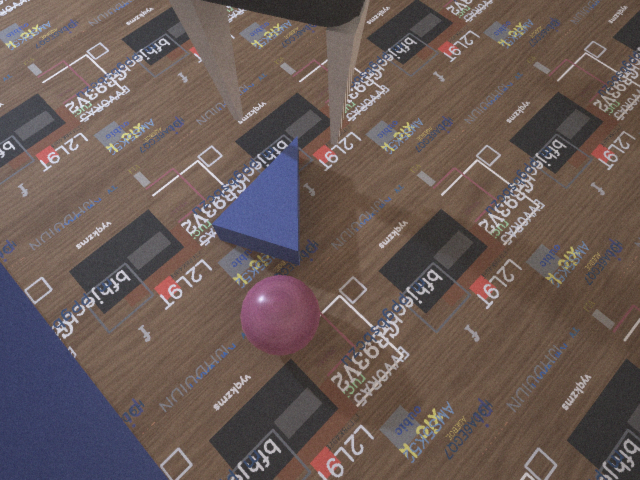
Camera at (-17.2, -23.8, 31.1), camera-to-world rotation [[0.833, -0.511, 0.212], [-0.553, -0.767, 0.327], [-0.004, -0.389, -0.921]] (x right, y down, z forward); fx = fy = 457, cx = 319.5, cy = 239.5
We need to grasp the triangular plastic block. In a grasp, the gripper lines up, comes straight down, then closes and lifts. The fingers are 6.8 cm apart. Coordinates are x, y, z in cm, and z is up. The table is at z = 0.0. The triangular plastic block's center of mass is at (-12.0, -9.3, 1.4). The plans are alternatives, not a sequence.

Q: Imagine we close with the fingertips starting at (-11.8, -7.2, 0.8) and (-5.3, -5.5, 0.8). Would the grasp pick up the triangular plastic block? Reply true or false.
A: false

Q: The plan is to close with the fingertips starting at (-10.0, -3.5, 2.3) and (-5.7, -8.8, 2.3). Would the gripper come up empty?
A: No.

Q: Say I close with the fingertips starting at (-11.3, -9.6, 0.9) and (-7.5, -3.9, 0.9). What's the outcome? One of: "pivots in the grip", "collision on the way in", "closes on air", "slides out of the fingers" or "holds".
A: collision on the way in

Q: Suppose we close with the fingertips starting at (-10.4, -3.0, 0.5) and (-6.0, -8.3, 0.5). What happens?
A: It's held firmly, and lifts cleanly.

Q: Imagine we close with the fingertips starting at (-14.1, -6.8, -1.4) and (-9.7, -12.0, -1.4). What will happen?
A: A finger hits the table on the way in.

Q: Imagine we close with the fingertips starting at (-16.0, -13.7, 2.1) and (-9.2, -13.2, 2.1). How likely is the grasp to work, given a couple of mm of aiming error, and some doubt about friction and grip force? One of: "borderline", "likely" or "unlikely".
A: borderline
